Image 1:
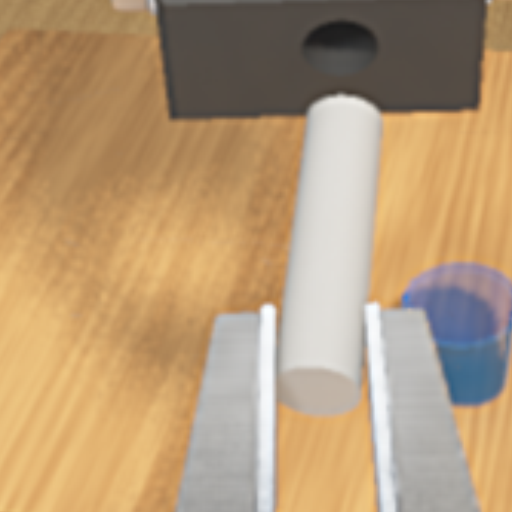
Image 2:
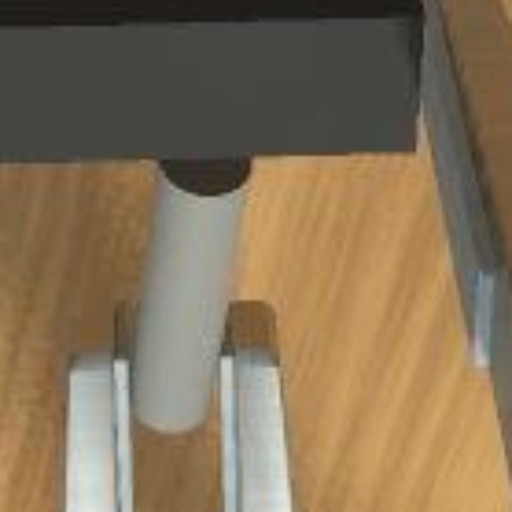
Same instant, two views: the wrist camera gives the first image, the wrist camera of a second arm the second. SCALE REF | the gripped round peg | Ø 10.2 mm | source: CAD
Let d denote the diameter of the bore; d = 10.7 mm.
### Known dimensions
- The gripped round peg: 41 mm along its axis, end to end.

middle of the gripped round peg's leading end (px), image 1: [344, 122]
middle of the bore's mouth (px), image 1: [340, 48]
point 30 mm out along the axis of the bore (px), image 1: [349, 217]
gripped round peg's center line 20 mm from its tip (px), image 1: [332, 244]
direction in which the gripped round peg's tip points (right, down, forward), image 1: [0.11, -0.67, 0.73]
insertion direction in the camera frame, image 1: [0.00, -0.66, 0.76]
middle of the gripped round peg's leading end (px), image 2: [205, 156]
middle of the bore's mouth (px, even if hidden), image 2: [202, 84]
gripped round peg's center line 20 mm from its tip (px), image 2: [186, 278]
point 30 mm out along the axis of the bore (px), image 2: [207, 281]
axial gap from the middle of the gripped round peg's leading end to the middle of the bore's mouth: 12.4 mm
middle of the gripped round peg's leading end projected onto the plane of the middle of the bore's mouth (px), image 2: [203, 71]
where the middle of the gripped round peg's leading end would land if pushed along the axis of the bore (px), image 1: [341, 57]
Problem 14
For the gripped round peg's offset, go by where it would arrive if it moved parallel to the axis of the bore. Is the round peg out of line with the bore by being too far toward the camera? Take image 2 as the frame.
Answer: No
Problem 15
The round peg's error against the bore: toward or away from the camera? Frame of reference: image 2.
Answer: Away
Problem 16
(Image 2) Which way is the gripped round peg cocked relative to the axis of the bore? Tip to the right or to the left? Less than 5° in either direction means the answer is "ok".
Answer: right
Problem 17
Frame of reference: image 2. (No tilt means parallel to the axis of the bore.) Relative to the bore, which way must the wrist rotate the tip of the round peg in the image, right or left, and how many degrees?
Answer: Left, 7 degrees
